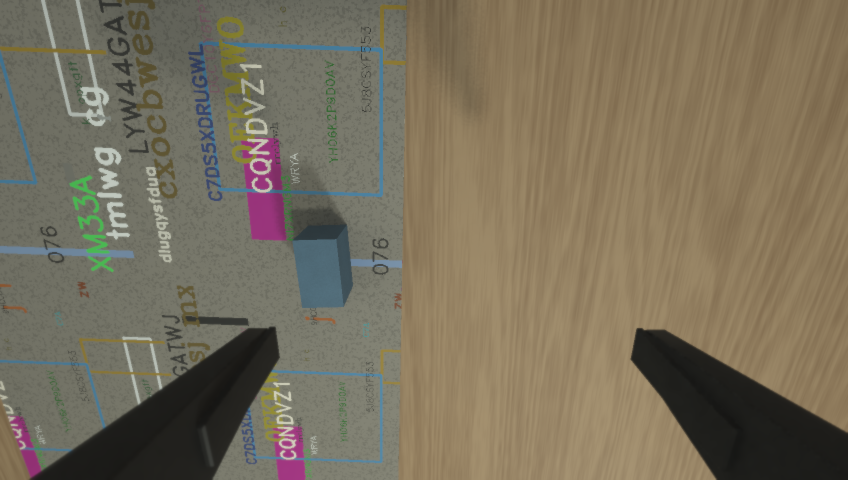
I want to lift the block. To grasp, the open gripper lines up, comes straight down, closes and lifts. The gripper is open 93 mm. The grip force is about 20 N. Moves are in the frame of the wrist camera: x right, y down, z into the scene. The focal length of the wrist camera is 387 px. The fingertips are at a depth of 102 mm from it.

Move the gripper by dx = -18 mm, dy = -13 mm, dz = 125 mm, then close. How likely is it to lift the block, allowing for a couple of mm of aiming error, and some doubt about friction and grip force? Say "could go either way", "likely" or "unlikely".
unlikely

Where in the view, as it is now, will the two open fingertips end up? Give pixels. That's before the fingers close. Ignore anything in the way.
(327, 263) and (486, 263)

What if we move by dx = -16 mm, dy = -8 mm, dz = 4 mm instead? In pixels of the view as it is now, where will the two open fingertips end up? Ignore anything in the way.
(225, 307) and (564, 308)

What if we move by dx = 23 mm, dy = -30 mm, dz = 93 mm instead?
(392, 234) and (577, 234)

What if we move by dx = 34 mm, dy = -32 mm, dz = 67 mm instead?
(414, 227) and (628, 227)

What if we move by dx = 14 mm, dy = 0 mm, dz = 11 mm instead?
(339, 333) and (660, 334)
